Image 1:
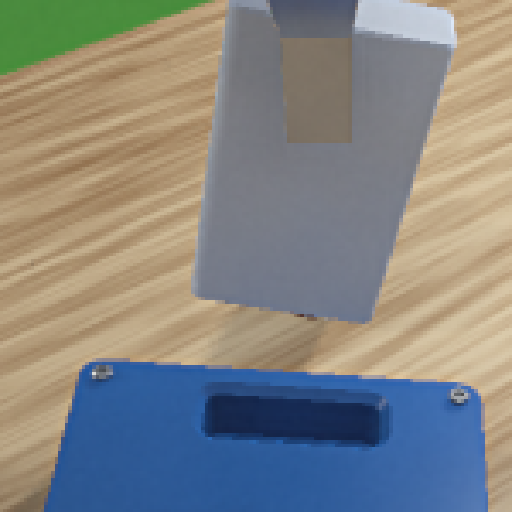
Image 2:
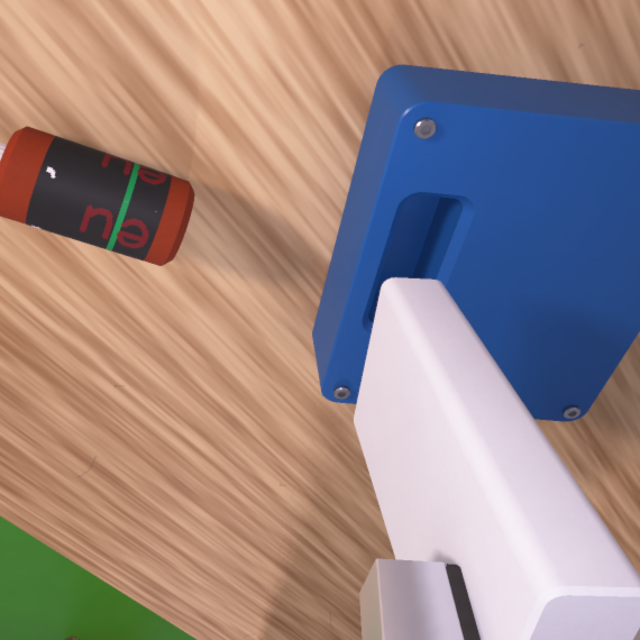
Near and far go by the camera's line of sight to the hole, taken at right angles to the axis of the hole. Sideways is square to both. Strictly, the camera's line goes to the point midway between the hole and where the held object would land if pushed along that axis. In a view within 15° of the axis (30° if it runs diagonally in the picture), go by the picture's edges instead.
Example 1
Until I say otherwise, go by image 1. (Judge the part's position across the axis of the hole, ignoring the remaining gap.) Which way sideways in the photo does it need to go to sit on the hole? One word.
right

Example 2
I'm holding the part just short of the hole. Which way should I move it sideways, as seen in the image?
Right.

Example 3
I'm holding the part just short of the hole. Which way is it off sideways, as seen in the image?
Left.

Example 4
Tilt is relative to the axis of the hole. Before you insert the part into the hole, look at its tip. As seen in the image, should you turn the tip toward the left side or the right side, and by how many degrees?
The right side, 8 degrees

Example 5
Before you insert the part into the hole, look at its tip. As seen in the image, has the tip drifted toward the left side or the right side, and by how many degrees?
The left side, 8 degrees

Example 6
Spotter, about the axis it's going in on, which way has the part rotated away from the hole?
Counterclockwise

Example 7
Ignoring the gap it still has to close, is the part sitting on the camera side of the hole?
No

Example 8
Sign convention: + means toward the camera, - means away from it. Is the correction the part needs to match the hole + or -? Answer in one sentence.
The correction is +.

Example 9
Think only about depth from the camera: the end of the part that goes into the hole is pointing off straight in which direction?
Away from the camera
